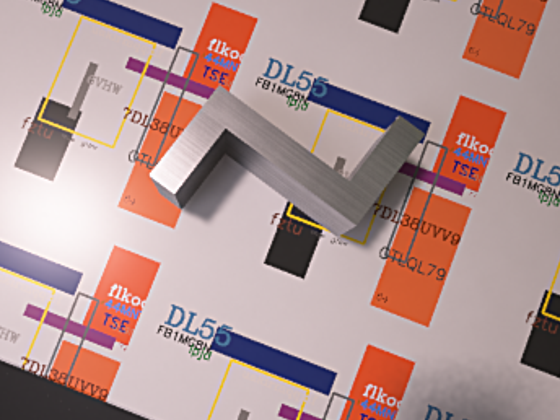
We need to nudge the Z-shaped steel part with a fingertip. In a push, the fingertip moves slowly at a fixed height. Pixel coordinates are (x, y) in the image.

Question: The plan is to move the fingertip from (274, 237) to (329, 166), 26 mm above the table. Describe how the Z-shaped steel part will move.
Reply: It slides, and turns counterclockwise by about 25° (seen from above).
